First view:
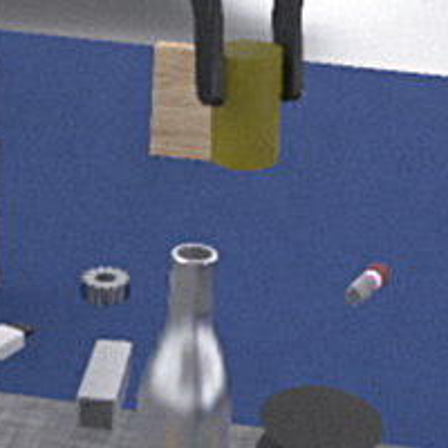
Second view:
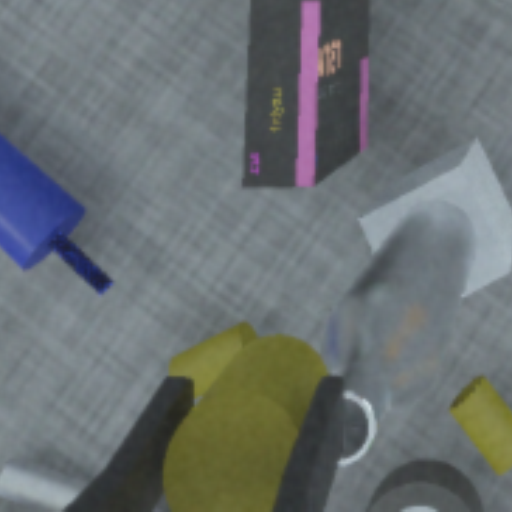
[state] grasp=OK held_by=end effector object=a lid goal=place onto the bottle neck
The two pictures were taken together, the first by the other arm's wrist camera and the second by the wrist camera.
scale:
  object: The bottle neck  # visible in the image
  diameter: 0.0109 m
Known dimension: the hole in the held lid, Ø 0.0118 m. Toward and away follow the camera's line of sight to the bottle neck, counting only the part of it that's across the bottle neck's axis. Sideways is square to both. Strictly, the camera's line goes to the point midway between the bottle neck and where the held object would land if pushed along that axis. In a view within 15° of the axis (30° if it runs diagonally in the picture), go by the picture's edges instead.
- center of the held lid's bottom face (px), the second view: x=274, y=394

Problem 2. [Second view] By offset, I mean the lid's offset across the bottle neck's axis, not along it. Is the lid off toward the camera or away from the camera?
toward the camera

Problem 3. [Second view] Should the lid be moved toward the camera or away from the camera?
away from the camera
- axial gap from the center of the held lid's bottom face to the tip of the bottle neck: 28.6 mm
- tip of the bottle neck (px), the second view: x=340, y=428
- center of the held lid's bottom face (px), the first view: x=244, y=158
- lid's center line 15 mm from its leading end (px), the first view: x=245, y=92
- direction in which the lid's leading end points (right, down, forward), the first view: [-0.02, 0.91, 0.41]
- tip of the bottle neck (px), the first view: x=194, y=253
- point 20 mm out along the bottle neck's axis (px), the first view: x=199, y=175
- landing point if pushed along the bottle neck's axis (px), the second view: x=323, y=326

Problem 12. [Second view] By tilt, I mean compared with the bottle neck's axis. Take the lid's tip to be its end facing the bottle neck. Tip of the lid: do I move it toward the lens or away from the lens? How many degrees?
Toward the lens, 5°

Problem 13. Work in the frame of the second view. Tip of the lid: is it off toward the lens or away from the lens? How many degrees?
Away from the lens, 5°
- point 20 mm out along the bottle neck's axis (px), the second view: x=309, y=489
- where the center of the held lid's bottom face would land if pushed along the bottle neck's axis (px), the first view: x=234, y=277

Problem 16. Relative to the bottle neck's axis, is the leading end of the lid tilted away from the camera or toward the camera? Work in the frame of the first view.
away
